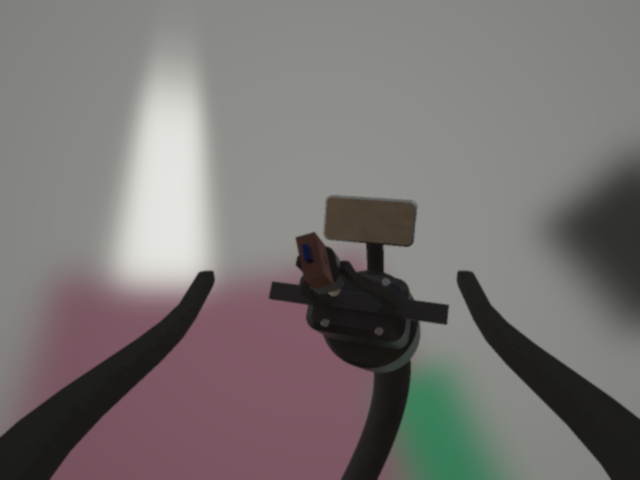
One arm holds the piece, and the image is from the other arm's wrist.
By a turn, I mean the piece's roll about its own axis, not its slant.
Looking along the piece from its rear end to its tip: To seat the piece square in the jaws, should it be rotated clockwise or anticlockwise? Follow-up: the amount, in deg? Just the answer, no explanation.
Anticlockwise, 22 deg

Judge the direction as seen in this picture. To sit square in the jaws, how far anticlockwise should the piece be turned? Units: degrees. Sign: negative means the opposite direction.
-22
